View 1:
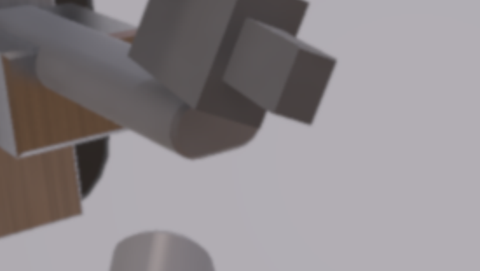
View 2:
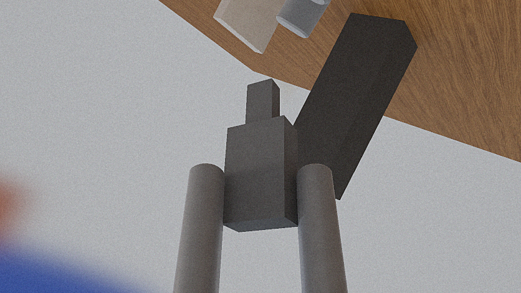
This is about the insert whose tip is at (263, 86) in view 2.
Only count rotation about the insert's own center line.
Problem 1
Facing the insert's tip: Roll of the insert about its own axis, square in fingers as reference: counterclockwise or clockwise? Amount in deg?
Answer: 27° clockwise
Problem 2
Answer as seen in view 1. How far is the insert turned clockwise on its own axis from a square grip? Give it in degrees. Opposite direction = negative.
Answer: 27
